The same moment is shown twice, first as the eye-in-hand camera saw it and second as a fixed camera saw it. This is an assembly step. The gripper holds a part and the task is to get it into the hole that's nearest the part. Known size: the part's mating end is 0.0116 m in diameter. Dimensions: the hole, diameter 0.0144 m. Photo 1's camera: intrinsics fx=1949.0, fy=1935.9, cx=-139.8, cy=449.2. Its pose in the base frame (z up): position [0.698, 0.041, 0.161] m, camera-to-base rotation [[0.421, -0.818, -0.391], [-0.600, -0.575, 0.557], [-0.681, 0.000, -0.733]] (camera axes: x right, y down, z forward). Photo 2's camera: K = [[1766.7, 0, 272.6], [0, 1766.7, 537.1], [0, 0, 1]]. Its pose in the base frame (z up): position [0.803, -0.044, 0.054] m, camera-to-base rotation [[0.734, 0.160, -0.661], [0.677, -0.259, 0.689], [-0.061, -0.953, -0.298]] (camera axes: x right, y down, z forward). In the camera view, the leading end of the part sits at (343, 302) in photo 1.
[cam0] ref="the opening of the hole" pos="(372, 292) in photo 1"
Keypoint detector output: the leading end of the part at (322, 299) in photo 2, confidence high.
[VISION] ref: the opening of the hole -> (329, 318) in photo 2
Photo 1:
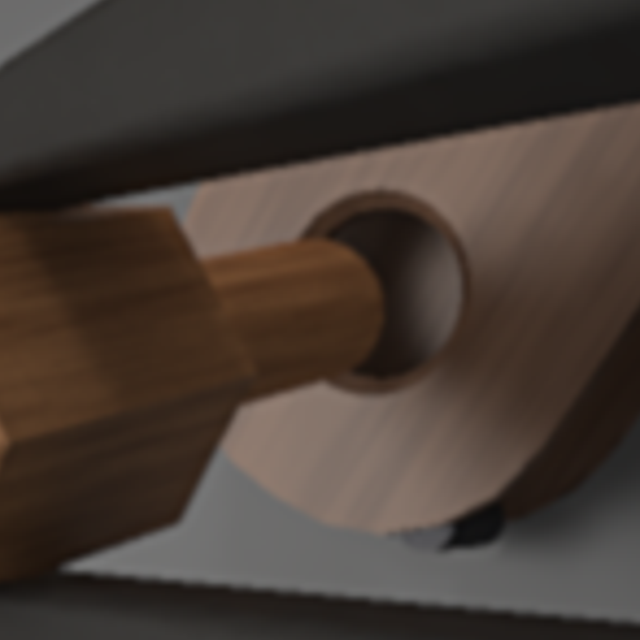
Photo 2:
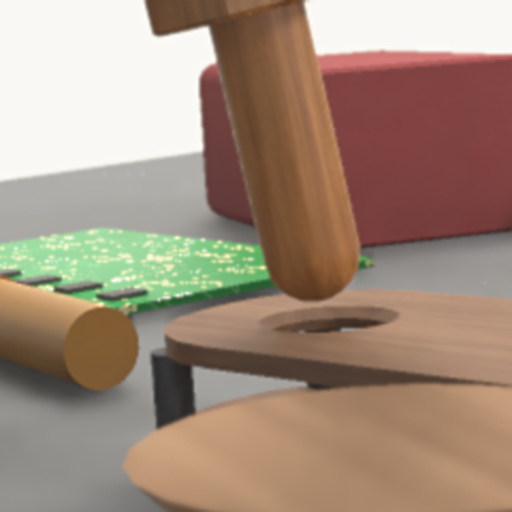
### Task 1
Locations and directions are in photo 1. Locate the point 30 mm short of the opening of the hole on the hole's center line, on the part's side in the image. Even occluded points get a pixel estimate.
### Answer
(165, 267)

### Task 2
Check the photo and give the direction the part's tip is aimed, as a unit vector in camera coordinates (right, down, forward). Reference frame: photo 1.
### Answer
[0.67, -0.18, 0.72]

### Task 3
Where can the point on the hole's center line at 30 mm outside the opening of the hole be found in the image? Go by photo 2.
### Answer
(315, 60)

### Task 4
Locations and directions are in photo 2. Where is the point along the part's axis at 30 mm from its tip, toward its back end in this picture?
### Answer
(263, 48)

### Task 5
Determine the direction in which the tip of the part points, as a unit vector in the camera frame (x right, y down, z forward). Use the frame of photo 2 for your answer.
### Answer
[0.23, 0.94, 0.27]

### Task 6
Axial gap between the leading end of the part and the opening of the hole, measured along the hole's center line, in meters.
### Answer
0.0021 m

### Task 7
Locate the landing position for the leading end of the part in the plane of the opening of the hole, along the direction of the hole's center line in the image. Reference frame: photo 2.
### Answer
(323, 316)

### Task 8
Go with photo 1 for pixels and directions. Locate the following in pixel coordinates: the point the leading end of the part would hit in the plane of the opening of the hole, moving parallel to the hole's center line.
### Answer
(356, 303)

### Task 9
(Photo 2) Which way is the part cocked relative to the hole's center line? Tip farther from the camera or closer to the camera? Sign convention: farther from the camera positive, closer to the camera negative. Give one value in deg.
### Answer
-1

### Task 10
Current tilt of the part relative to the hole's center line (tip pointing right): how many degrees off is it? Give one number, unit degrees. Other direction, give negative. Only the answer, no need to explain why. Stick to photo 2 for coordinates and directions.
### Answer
10

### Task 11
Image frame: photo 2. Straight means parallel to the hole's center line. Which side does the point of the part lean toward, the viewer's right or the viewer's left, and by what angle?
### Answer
The viewer's right, 10°

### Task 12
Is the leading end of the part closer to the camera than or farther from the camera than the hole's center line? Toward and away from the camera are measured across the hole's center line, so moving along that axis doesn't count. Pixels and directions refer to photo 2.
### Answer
farther

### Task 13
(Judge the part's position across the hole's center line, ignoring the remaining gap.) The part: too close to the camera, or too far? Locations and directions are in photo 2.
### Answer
Too far

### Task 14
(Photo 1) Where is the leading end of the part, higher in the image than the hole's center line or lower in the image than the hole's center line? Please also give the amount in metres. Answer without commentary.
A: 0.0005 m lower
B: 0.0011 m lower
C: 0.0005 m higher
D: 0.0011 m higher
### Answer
B

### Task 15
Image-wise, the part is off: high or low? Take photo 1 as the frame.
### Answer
Low

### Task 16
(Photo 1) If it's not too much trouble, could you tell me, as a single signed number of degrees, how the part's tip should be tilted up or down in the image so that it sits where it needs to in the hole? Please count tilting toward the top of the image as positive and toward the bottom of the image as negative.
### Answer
-10°

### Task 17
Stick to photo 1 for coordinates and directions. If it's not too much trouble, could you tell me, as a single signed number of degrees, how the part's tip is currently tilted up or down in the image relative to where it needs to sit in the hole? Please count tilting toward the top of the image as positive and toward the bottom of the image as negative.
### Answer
+10°
